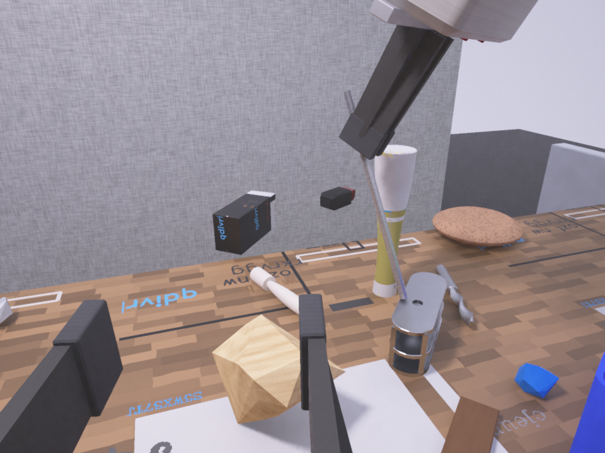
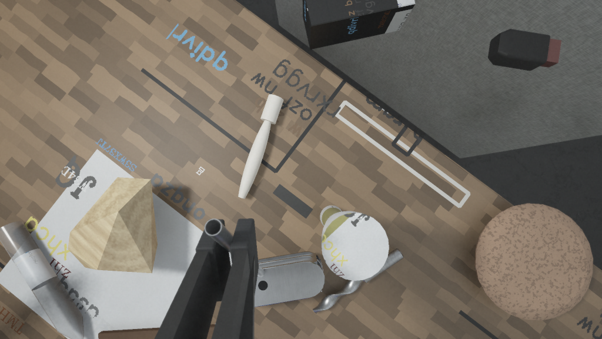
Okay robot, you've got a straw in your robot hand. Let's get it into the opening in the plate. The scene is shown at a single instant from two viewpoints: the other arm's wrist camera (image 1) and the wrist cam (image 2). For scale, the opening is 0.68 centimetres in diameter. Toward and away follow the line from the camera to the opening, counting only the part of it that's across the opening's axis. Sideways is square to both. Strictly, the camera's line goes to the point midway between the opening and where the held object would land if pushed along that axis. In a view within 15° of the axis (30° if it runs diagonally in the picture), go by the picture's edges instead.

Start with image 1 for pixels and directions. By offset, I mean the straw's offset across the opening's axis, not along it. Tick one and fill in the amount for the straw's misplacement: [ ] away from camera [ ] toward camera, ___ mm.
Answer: Away from camera, 1.7 mm
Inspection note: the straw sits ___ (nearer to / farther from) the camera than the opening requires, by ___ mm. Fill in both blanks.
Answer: Farther from, 1.7 mm
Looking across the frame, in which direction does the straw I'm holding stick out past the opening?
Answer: To the left.
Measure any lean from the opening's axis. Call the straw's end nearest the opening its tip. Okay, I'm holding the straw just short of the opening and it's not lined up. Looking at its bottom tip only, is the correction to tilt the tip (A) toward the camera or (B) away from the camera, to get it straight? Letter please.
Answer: B
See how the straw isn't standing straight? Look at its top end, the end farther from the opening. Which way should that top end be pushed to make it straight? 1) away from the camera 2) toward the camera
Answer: 2
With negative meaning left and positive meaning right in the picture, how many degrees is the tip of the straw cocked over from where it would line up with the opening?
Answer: 20°
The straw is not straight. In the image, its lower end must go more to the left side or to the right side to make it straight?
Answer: left
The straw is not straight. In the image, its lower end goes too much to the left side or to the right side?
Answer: right
